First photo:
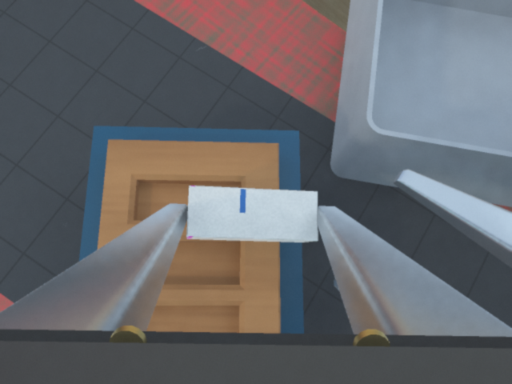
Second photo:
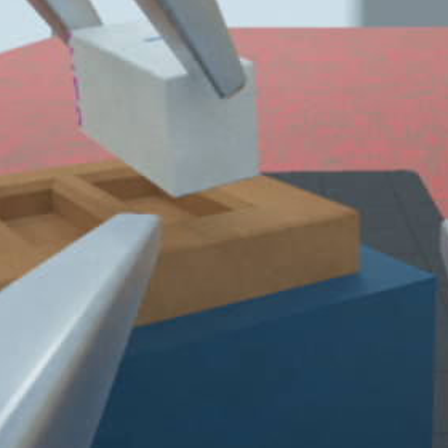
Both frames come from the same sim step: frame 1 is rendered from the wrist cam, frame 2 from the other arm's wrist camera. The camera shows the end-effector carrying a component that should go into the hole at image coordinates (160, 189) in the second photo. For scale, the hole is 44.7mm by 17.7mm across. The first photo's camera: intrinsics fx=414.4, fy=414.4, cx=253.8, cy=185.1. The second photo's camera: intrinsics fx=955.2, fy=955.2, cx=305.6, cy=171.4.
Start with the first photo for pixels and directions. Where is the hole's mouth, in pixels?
[187, 199]
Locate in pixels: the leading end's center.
[246, 218]
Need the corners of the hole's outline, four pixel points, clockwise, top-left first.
[135, 178], [241, 180], [240, 221], [132, 219]
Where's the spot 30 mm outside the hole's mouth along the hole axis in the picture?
[178, 181]
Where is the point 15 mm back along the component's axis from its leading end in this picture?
[251, 215]
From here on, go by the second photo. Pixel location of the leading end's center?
[163, 152]
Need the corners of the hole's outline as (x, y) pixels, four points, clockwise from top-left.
[84, 175], [153, 165], [245, 205], [168, 219]
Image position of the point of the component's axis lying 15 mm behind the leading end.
[156, 77]
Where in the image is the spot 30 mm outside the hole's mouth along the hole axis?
[153, 54]
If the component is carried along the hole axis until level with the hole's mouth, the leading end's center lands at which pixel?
[166, 223]
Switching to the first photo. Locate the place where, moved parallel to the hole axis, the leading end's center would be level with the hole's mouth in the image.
[245, 224]
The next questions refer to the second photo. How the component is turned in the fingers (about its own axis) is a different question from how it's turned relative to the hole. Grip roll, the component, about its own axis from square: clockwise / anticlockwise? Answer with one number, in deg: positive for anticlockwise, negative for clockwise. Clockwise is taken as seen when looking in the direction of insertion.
-1
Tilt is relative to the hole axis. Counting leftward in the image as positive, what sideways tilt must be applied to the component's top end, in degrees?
-2°
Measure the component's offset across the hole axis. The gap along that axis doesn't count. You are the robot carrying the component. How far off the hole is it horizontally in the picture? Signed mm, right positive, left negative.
+1.0 mm
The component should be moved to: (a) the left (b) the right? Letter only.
a
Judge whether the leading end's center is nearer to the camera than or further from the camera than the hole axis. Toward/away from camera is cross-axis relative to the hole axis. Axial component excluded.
Nearer
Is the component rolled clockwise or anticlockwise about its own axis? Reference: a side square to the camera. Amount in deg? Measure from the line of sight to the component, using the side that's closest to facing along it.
24° anticlockwise
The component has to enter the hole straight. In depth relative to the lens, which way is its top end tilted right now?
Toward the lens
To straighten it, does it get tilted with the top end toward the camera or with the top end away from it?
Top away
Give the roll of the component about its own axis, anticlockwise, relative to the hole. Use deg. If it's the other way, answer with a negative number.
-1
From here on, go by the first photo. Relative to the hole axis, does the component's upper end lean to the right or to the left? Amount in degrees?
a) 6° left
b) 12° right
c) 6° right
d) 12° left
c
